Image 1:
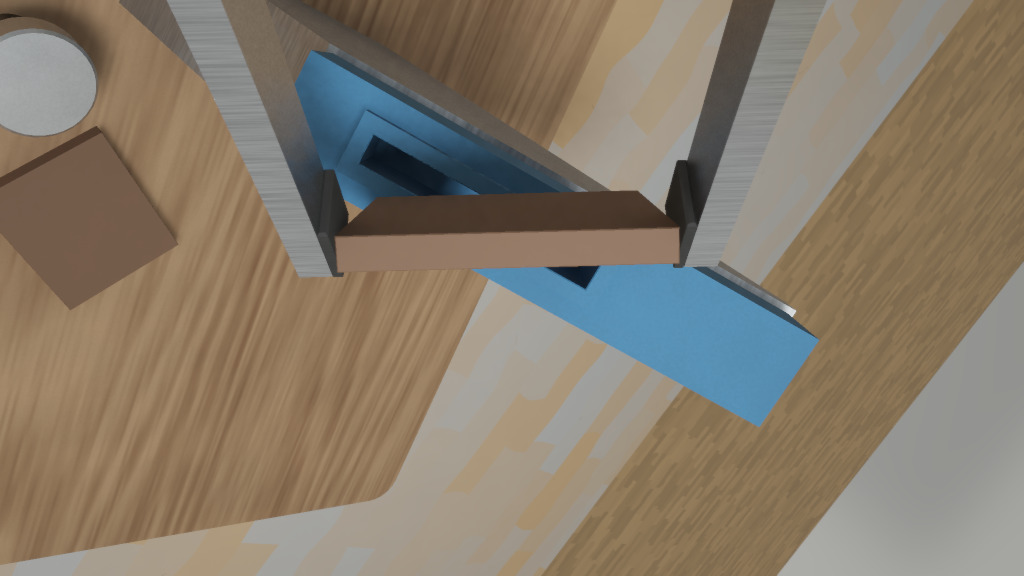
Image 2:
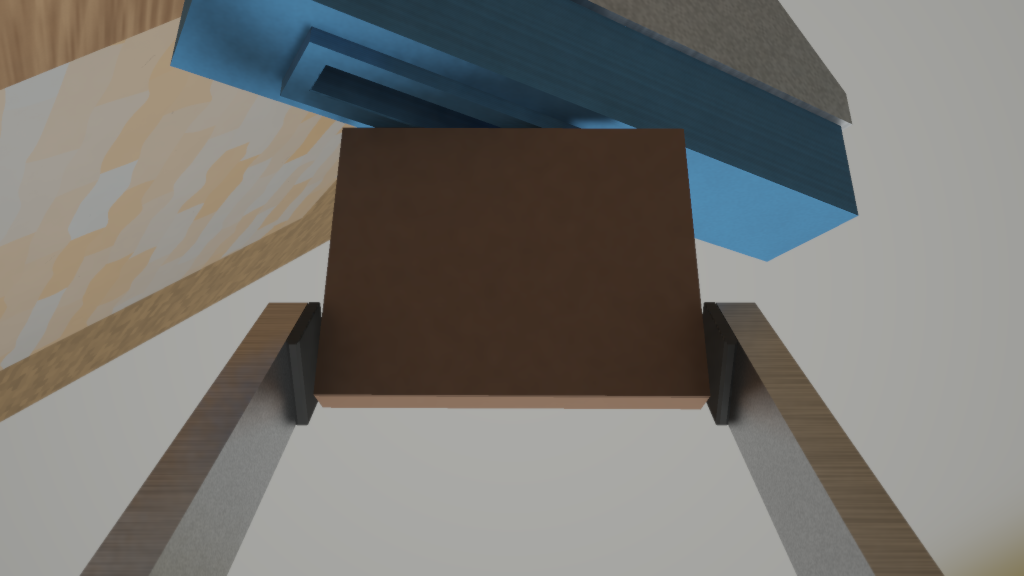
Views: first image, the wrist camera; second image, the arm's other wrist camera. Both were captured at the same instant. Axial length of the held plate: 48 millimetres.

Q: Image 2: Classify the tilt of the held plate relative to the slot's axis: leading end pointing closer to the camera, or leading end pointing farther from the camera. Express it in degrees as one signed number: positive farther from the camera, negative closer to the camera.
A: 0
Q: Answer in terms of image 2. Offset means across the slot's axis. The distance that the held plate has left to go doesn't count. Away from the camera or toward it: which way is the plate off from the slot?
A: toward
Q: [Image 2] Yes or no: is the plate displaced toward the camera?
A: Yes
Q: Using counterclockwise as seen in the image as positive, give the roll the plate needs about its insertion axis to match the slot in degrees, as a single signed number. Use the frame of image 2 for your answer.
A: -31
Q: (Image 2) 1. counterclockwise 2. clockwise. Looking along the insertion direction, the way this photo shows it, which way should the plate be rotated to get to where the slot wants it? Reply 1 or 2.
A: 2
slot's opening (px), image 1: (482, 214)
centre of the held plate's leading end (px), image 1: (507, 207)
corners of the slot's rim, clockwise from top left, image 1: (373, 134), (601, 263), (585, 289), (358, 163)
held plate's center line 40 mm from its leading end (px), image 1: (507, 241)
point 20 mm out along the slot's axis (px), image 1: (479, 229)
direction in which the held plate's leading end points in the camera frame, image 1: [-0.01, -0.25, 0.97]
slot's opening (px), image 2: (479, 135)
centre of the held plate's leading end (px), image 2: (513, 138)
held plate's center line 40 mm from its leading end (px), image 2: (512, 355)
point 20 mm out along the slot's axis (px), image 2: (477, 235)
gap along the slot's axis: 1.7 mm
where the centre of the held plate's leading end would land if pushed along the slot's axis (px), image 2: (513, 129)
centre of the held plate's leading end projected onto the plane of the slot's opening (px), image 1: (507, 206)
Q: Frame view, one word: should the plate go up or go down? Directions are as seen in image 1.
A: down
